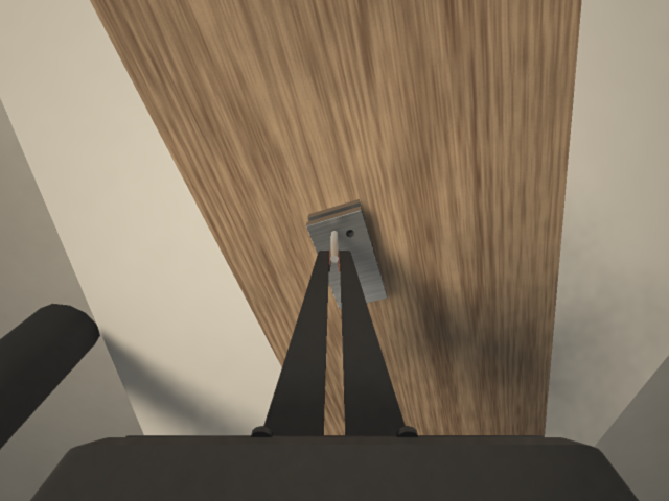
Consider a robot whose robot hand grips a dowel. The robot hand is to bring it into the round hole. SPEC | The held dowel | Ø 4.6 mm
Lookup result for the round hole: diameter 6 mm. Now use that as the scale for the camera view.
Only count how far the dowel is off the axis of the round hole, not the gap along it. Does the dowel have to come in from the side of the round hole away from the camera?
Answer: No

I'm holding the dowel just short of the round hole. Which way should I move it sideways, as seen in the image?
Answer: Right.

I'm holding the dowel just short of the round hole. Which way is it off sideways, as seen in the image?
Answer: Left.

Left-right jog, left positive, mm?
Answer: -11 mm

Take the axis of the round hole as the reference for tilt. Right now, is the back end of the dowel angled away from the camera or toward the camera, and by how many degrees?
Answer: Toward the camera, 3 degrees
